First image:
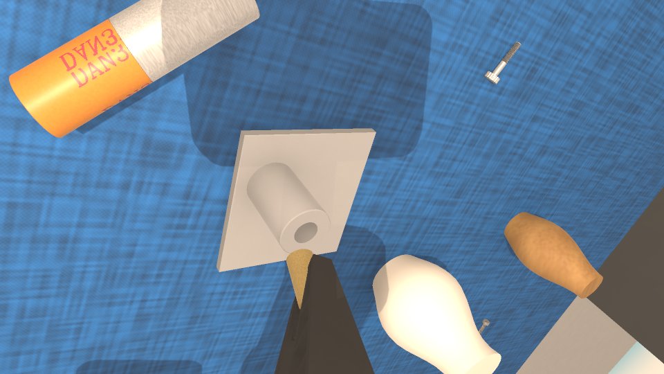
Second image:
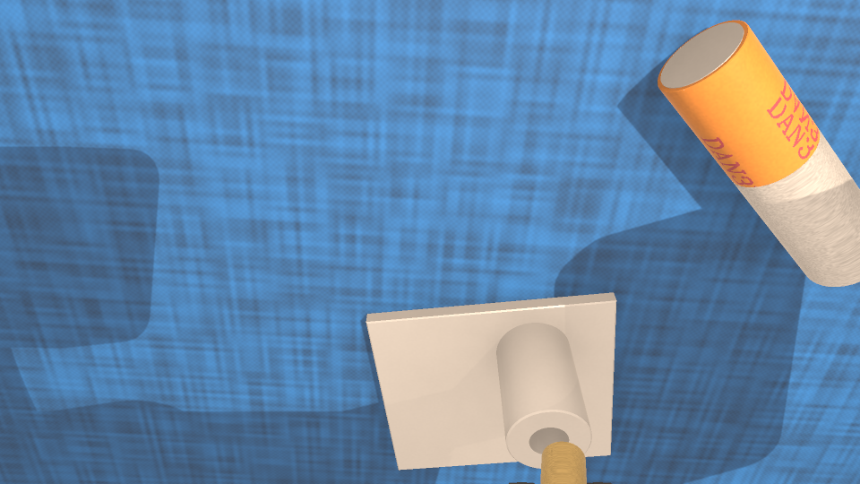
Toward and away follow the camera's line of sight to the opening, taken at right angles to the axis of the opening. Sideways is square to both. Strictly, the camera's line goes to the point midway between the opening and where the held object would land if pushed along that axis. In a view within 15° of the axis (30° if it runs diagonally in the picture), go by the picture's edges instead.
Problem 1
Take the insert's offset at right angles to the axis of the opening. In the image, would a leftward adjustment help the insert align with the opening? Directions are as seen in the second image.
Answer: Yes
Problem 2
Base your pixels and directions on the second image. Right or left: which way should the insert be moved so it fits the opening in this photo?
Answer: left
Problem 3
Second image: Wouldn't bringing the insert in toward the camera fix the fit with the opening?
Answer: No
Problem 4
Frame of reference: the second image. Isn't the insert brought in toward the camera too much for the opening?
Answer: Yes
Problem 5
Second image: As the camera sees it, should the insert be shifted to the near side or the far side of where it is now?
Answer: the far side
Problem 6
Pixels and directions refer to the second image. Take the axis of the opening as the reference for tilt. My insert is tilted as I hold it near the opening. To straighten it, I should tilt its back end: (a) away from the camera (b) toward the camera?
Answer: a
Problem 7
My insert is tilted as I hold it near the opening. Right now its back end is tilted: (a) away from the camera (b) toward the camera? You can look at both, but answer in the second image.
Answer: b
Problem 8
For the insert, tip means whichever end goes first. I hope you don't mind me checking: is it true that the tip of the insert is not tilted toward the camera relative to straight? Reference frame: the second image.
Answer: Yes
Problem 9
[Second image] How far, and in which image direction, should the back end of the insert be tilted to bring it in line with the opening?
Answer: 7° to the right
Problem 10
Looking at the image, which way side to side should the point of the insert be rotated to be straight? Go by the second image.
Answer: Left
